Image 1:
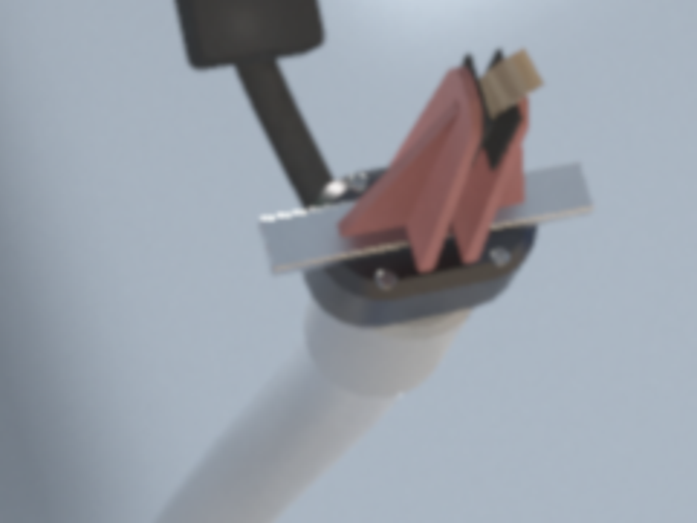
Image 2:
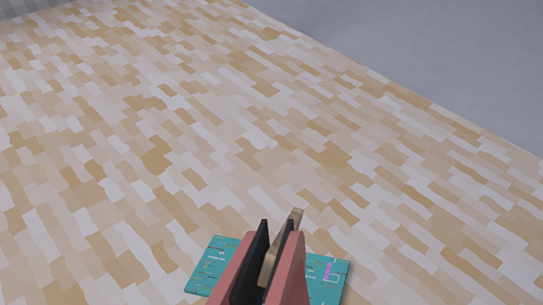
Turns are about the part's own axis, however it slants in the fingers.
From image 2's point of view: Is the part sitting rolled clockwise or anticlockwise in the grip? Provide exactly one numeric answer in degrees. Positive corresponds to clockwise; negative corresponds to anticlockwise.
17.6

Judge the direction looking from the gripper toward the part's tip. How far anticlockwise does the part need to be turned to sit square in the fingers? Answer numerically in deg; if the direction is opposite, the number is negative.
17.6

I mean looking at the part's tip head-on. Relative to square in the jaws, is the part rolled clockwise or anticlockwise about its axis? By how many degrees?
17.6° anticlockwise

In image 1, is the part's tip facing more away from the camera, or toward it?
Toward
